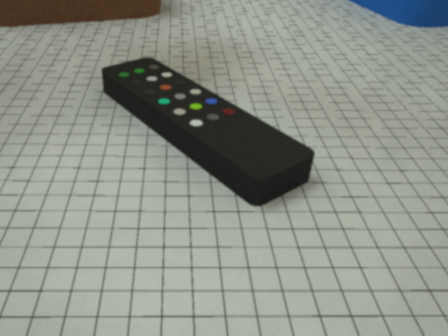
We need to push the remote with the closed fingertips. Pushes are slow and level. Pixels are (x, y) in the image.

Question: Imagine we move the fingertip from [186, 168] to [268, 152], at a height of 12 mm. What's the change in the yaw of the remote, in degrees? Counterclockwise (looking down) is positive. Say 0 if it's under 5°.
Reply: 22
